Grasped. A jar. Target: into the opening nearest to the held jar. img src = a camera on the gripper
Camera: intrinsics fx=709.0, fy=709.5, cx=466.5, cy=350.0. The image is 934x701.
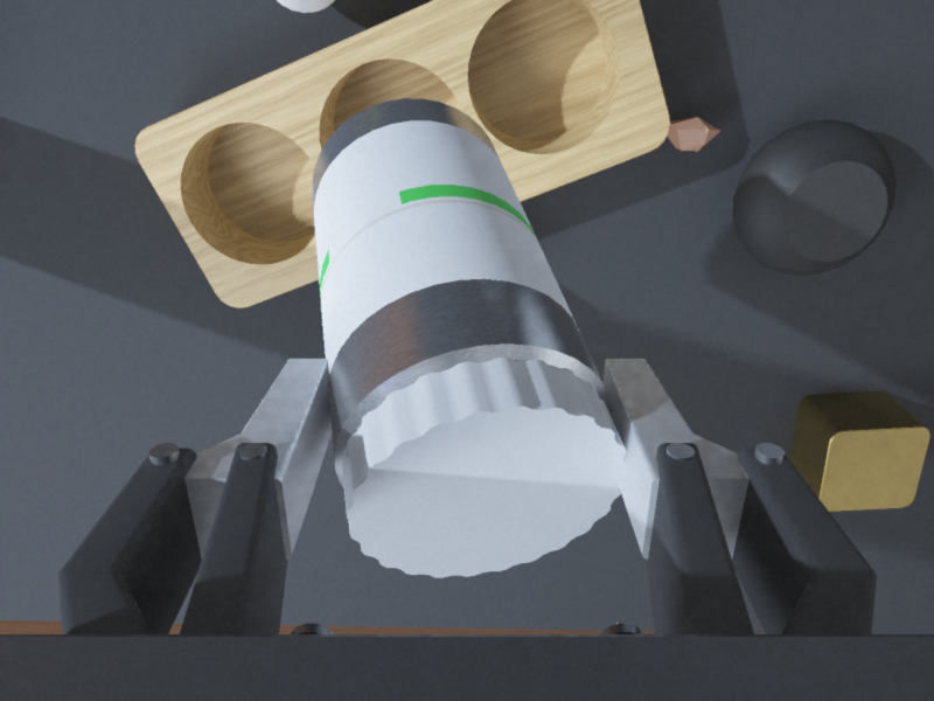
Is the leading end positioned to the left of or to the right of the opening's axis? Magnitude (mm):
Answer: Right, 13.2 mm
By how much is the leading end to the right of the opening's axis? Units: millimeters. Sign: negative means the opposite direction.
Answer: 13.2
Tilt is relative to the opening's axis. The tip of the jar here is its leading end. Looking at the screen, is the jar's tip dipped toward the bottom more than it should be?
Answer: No
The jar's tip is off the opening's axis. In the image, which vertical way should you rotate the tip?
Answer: Down
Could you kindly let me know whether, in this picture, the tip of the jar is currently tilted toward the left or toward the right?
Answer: The tip is tilted toward the left.
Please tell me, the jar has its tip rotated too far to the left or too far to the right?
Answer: Too far to the left.
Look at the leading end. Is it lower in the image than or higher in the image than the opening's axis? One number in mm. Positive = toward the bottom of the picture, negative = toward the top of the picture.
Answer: 0.3
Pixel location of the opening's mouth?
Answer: [393, 138]
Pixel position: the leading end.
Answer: [407, 186]
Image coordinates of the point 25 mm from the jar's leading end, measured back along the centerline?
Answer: [419, 231]
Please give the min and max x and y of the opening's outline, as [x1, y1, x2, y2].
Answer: [319, 58, 466, 211]
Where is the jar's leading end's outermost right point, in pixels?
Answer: [493, 177]
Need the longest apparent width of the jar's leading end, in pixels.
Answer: 175 px
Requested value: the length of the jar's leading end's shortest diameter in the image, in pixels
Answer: 154 px
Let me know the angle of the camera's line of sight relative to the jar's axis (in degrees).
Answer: 32°
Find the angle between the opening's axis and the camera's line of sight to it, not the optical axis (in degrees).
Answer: 10°
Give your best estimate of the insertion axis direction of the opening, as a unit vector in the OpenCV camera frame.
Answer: [0.00, -0.43, 0.90]
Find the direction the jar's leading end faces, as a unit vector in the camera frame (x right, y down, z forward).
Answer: [-0.20, -0.69, 0.70]
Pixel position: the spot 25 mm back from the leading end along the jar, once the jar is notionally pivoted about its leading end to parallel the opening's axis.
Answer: [401, 206]
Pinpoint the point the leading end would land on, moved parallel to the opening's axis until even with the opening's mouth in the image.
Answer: [423, 139]
